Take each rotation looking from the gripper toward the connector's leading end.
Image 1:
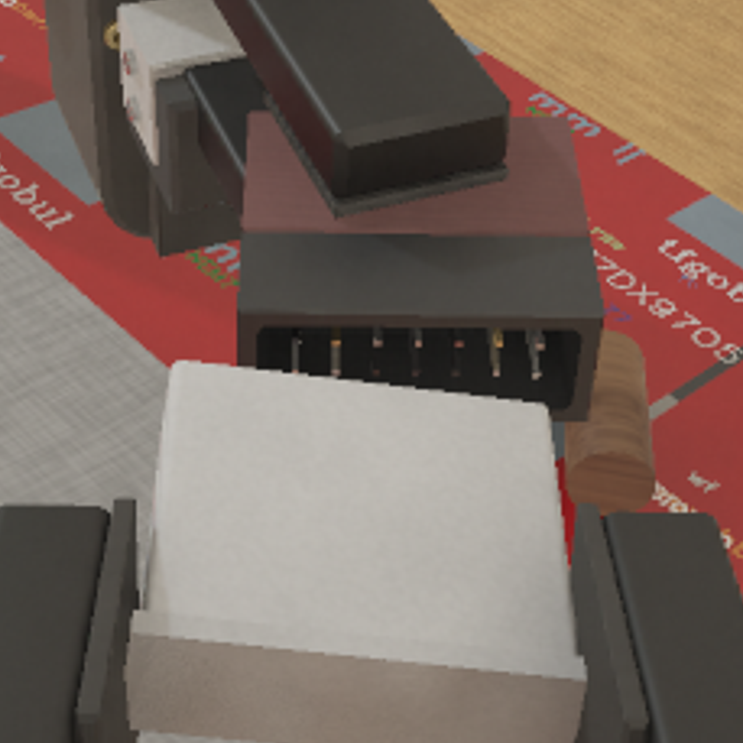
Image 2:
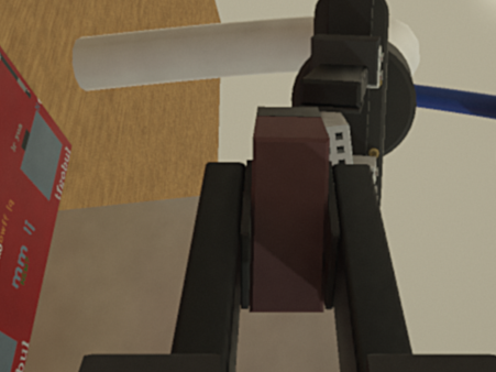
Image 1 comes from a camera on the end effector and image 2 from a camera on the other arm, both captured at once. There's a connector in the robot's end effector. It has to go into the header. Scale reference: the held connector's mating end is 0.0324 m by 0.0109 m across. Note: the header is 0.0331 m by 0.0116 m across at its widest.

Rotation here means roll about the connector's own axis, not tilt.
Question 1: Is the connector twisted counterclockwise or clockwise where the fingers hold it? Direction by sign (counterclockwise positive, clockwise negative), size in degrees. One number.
-8.1

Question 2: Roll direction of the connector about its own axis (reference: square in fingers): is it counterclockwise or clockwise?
clockwise
